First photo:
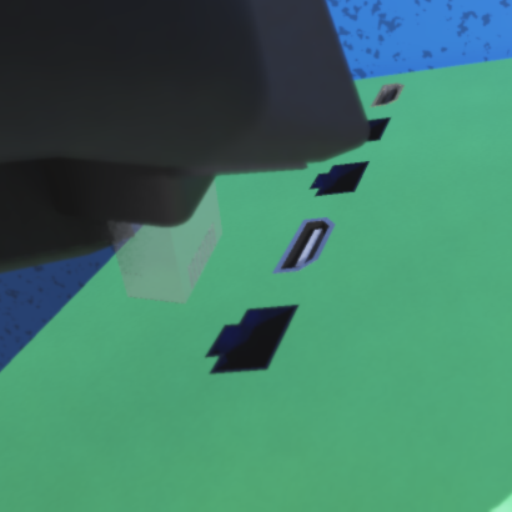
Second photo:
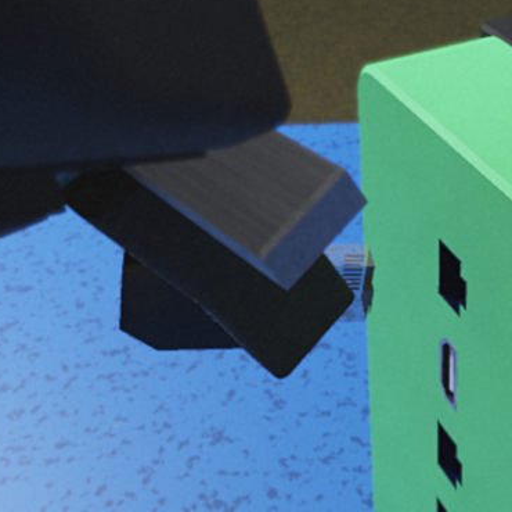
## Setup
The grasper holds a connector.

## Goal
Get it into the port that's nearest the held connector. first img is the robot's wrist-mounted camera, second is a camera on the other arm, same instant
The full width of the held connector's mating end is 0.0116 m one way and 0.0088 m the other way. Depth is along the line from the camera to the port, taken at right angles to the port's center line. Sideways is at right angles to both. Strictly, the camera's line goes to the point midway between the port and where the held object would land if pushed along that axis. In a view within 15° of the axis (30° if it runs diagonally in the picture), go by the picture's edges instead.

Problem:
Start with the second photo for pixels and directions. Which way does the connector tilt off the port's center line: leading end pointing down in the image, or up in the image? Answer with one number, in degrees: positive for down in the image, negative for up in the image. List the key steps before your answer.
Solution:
Leading end at [367, 283]
30 mm back along its center line: [188, 283]
If it were straight, that would be at [197, 343]
The difference has a component of 60.2 px up in the image
At about 6.2 px/mm, that's 60.2 / 6.2 = 9.7 mm
Its tail end leans asin(9.7 / 30) = 19° that way, so its leading end points down in the image
Answer: 19
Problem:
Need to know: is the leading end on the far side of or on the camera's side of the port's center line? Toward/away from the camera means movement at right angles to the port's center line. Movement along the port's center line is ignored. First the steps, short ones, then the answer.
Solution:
The second photo: leading end at [367, 283], port at [449, 277]
The first photo: leading end at [178, 264], port at [256, 337]
Let g be the gap along the axis, d the offset away from the second photo's camera, and s the offset downward in the second photo
s ≈ -4.1 mm
In the second photo it looks 13.8 mm out along the axis: 0.92 g + 0.4 d = 13.8
In the first photo it looks -5.3 mm across the axis (right is positive): 0.99 d - 0.15 s = -5.3
Solving: g = 17.6 mm, d = -6.0 mm
Answer: Camera's side
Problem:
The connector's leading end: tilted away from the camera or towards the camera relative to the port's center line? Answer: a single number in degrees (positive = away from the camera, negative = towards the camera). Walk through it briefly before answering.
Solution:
If it were straight, the connector would be seen about 71° from end-on
It's seen about 78° from end-on
Its tail end leans 78 - 71 = 7° away from the camera, so its leading end points towards the camera
Answer: -7
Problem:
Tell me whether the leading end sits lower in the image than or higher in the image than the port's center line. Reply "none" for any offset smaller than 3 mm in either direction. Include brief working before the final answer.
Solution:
Leading end at [367, 283], port at [449, 277]
Gap along the axis ≈ 17.6 mm
Pushed straight in, it lands at [454, 252]
Its miss has a component of 22.0 px up in the image
Scale that way ≈ 5.43 px/mm
Offset = 22.0 / 5.43 = 4.1 mm
Answer: Higher
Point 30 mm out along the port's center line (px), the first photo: [182, 146]
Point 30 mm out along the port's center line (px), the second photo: [299, 332]
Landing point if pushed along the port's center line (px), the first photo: [224, 375]
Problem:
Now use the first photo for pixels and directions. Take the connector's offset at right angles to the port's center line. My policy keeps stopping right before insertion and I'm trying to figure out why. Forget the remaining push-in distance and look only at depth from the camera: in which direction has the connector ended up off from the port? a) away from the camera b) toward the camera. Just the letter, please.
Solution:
b
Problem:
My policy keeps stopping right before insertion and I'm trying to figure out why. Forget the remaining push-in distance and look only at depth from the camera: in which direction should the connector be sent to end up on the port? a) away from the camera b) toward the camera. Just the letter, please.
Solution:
a
